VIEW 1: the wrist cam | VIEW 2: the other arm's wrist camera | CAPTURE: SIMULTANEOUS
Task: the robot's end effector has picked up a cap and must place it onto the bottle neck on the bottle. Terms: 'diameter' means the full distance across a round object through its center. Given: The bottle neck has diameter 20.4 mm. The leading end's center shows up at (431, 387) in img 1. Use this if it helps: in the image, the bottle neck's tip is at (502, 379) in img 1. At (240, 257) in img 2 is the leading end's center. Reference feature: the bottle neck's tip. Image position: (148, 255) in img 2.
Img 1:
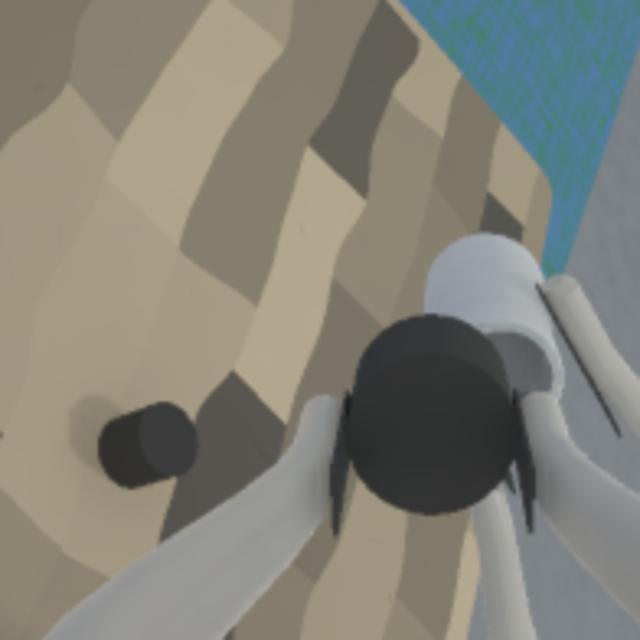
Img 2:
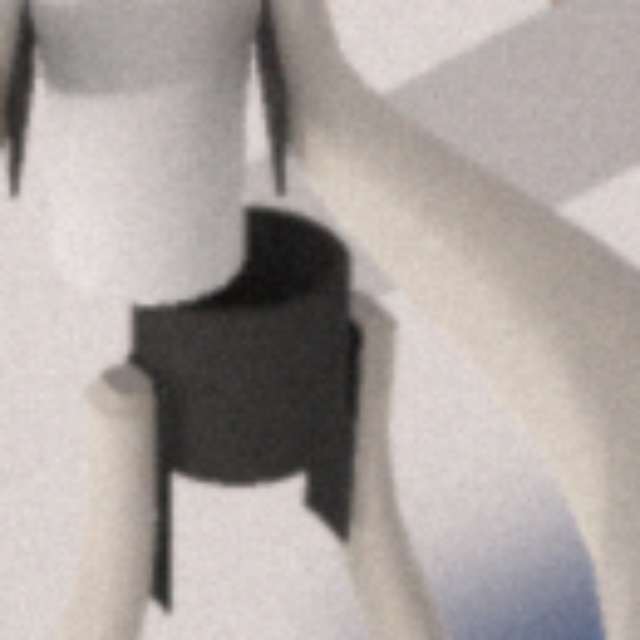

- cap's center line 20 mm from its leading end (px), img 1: (431, 430)
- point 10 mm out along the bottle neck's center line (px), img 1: (506, 399)
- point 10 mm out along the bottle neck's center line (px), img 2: (148, 333)
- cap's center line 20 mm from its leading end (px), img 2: (237, 403)
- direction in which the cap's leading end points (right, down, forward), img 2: [-0.01, -0.90, -0.43]
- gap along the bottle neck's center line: 0.0037 m
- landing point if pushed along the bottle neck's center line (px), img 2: (241, 227)
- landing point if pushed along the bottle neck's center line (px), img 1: (431, 380)

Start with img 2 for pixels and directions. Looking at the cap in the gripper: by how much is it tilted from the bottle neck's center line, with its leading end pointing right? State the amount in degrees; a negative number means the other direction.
0
